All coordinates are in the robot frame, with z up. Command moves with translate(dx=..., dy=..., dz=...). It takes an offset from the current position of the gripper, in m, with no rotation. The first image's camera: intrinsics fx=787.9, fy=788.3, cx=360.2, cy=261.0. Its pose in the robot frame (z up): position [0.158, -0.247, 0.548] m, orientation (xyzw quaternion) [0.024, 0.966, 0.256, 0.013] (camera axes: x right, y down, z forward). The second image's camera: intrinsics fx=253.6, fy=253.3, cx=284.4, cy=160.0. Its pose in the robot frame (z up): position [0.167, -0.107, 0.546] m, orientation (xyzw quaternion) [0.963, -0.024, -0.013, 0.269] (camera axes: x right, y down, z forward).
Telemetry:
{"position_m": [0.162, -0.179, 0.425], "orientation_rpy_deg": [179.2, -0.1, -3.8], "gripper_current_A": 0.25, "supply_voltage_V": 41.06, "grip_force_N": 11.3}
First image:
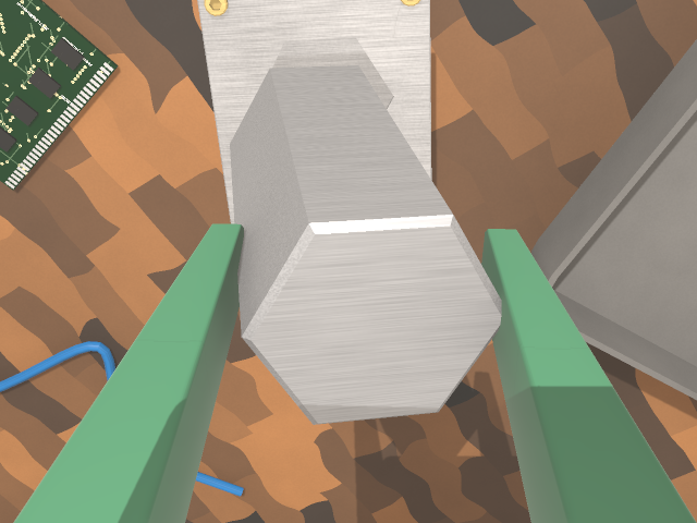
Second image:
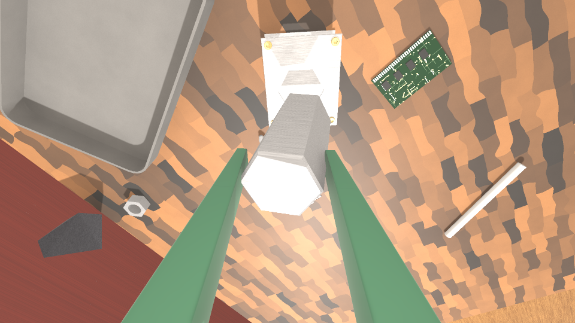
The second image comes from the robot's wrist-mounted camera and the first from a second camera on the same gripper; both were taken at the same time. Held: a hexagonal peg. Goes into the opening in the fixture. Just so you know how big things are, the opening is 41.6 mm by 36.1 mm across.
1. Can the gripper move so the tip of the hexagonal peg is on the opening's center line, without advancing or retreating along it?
translate(dx=0.001, dy=0.006, dz=0.000)
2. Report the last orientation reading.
[179.2, -0.1, -3.8]
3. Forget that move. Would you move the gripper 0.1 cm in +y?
translate(dx=0.000, dy=0.001, dz=0.000)
